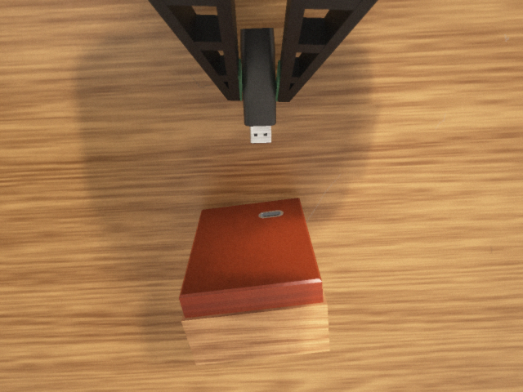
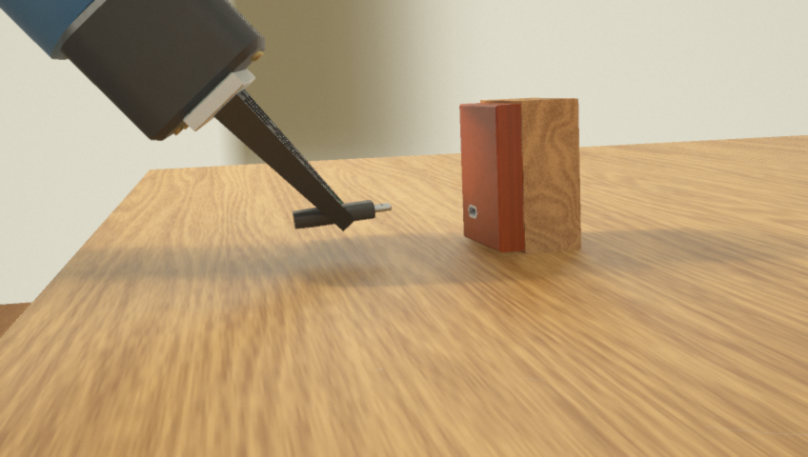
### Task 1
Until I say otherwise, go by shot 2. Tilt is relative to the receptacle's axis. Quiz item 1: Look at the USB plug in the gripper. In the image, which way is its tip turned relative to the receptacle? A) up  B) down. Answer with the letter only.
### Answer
A
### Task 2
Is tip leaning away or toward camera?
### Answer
toward
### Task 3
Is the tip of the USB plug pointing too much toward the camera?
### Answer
Yes
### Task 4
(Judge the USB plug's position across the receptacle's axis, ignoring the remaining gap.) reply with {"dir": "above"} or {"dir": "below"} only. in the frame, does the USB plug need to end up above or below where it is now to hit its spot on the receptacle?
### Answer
{"dir": "below"}
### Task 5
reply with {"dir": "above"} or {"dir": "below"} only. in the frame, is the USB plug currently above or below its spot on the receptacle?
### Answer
{"dir": "above"}
